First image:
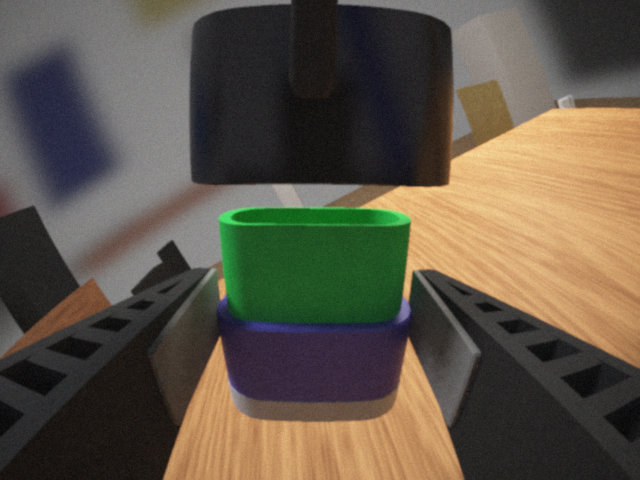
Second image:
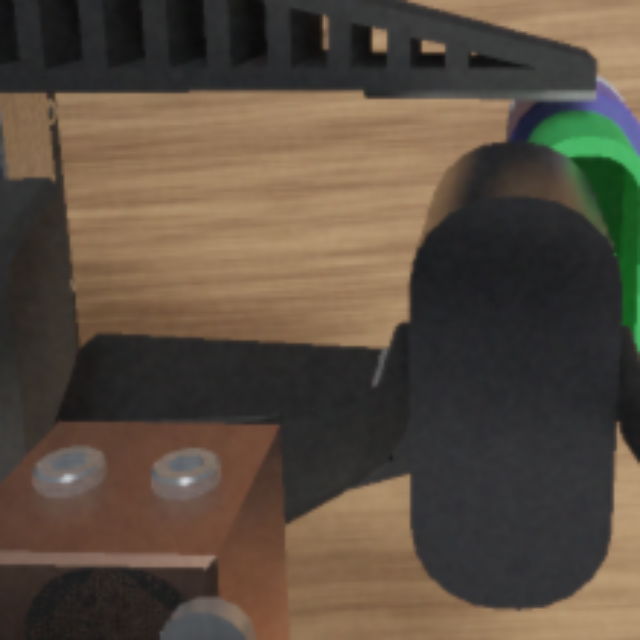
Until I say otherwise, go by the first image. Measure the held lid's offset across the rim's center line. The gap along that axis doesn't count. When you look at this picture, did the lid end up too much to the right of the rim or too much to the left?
right
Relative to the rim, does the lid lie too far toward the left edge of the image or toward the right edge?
It lies too far toward the right edge.
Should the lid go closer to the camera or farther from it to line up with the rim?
Farther
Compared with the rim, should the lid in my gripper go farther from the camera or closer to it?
It should go farther from the camera.
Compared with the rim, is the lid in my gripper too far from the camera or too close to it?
It's too close to the camera.
